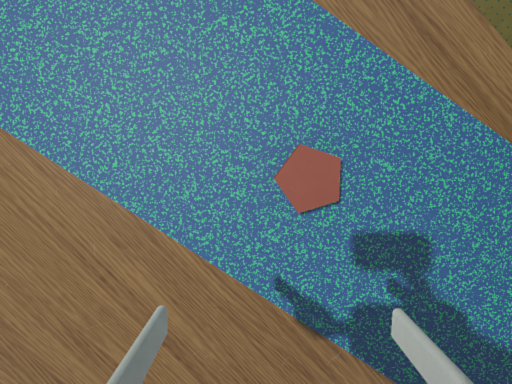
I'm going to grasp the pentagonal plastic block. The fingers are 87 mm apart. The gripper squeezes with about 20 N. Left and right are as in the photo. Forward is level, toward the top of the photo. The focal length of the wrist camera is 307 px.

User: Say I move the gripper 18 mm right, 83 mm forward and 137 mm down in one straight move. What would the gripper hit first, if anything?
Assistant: Nothing

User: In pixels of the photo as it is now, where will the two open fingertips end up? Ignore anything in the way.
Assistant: (236, 134) and (343, 135)

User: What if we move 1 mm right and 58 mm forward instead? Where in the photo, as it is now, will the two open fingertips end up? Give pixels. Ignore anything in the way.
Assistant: (166, 172) and (400, 174)

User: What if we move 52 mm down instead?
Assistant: (194, 271) and (350, 273)

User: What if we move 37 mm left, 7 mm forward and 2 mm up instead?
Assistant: (68, 305) and (295, 308)

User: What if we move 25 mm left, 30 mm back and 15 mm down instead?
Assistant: (123, 366) and (317, 368)

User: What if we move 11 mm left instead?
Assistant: (140, 319) and (363, 322)

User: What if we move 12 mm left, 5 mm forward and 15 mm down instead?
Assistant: (149, 291) and (347, 294)

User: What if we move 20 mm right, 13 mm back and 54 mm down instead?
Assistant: (231, 291) and (383, 293)
